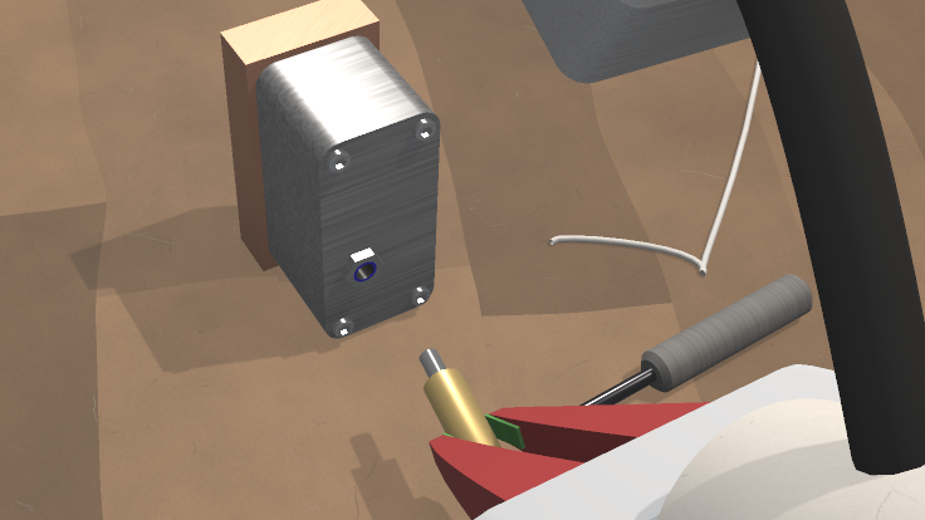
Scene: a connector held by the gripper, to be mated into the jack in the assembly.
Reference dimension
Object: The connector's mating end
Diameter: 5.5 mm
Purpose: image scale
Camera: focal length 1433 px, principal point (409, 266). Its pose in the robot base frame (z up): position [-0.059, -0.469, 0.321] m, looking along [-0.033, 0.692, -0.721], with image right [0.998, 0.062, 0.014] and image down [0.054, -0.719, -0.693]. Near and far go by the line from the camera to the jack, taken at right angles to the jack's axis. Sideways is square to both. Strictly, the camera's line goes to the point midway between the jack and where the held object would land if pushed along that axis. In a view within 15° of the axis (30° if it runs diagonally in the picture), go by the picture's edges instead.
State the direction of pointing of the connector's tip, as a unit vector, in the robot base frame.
[-0.43, 0.90, 0.00]
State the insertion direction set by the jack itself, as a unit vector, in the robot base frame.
[-0.55, 0.84, 0.00]
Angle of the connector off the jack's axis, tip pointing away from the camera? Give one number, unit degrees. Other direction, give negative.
3
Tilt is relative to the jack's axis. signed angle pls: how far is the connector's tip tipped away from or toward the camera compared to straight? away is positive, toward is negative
+3°
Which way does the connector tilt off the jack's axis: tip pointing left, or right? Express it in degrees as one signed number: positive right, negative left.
7
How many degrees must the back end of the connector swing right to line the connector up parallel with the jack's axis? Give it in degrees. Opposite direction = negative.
7
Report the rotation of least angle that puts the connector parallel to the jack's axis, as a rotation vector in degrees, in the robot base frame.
[0, 0, 8]
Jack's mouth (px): (365, 271)
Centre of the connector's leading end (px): (427, 353)
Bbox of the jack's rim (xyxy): [356, 263, 374, 279]
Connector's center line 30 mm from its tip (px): (471, 435)
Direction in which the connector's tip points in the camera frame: [-0.37, -0.67, 0.64]
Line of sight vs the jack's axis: 52°
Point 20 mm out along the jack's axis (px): (399, 316)
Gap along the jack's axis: 35.5 mm
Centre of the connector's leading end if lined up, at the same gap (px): (427, 353)
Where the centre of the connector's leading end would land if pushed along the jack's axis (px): (365, 271)
